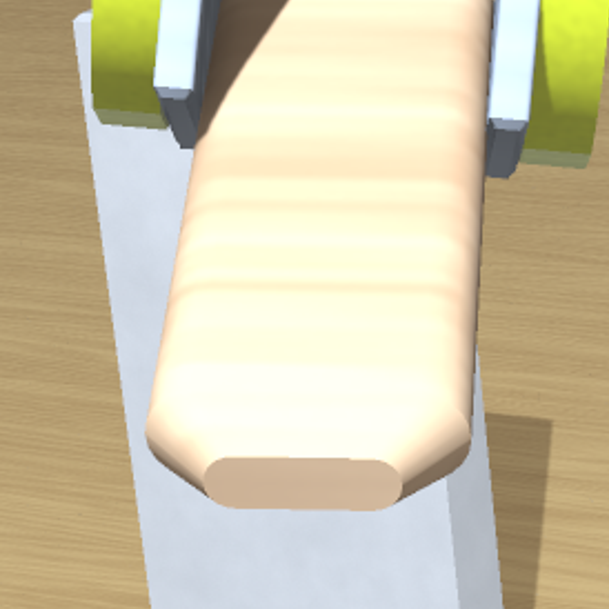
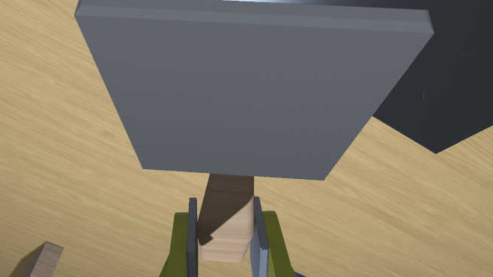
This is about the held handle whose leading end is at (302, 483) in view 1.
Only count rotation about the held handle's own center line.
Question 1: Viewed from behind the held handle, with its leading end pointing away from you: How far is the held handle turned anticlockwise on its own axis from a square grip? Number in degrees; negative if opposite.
-4.9
